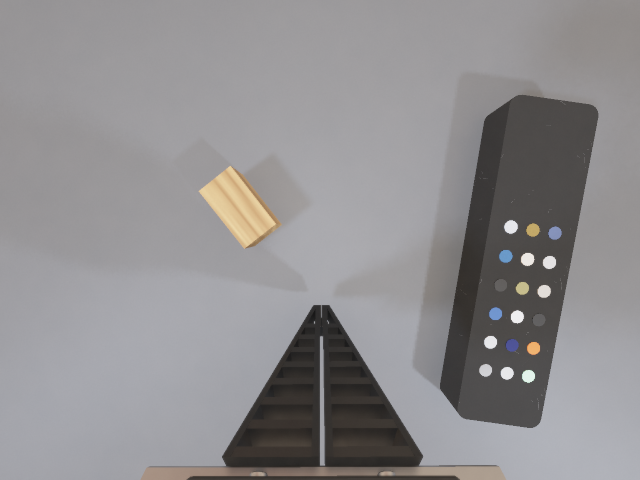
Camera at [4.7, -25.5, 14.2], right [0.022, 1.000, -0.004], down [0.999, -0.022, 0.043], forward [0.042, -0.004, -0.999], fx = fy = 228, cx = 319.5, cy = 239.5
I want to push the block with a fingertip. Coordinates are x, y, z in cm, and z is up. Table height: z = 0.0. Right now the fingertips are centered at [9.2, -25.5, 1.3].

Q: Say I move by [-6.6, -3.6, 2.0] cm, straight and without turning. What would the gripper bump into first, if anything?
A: Nothing
